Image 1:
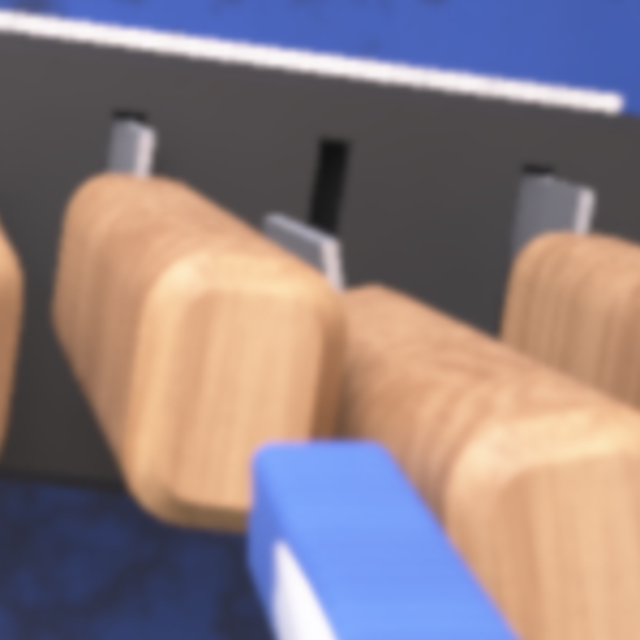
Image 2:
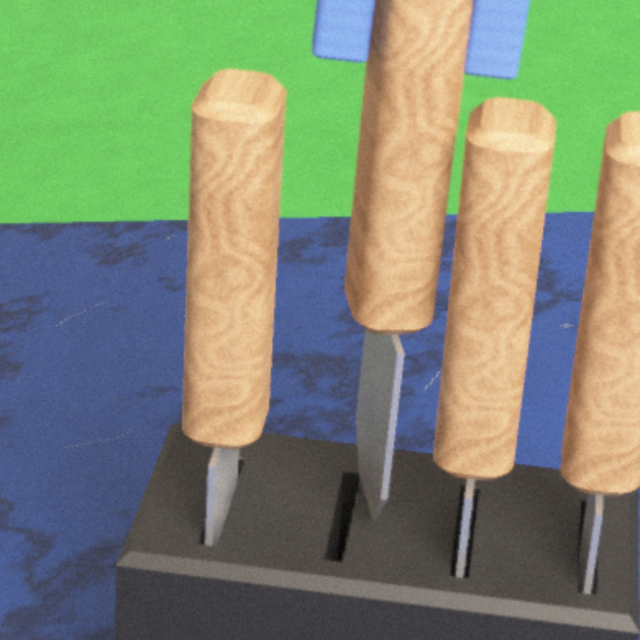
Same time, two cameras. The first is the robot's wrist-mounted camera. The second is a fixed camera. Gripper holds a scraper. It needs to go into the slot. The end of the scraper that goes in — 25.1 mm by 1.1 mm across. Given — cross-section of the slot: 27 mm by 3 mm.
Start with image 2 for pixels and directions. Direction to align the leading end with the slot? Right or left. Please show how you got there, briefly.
Leading end at (366, 494), slot at (343, 514)
Gap along the axis ≈ 0.4 mm
Pushed straight in, it lands at (366, 496)
Its miss has a component of 22.0 px right
Scale that way ≈ 5.9 px/mm
Offset = 22.0 / 5.9 = 3.7 mm
=> Left

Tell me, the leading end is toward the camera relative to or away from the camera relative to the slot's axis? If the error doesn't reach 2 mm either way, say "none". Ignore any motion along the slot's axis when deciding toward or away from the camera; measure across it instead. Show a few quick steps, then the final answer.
Image 2: leading end at (366, 494), slot at (343, 514)
Image 1: leading end at (274, 335), slot at (316, 276)
Let g be the gap along the axis, d the offset away from image 2's camera, and s the offset to the right in image 2
s ≈ 3.7 mm
In image 2 it looks 3.6 mm out along the axis: 0.83 g + 0.56 d = 3.6
In image 1 it looks 7.1 mm across the axis (down is positive): 0.87 d + 0.49 s = 7.1
Solving: g = 0.2 mm, d = 6.1 mm
=> Away

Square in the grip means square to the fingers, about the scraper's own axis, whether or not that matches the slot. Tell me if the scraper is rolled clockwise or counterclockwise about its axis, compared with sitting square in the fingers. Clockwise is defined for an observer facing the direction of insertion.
Counterclockwise

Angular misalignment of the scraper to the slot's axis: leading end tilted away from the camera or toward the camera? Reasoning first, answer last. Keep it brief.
Leading end at (366, 494)
50 mm back along its center line: (395, 236)
If it were straight, that would be at (389, 231)
The difference has a component of 4.1 px toward the camera
At about 2.75 px/mm, that's 4.1 / 2.75 = 1.5 mm
Its rear end leans asin(1.5 / 50) = 2° that way, so its leading end points away from the camera
=> Away

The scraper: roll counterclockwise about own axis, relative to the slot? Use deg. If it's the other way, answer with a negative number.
16
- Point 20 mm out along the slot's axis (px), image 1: (362, 307)
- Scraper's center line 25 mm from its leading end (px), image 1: (323, 374)
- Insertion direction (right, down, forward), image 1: [-0.06, -0.13, 0.99]
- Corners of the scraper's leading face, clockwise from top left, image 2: (358, 470), (361, 470), (375, 520), (372, 520)
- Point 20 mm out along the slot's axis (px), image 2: (351, 412)
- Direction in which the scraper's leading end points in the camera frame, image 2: [-0.08, 0.86, 0.51]
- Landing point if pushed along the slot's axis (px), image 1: (274, 335)

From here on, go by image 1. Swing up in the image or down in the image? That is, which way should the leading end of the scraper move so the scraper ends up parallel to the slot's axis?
Up

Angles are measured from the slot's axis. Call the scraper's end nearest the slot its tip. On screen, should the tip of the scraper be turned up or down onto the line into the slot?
up
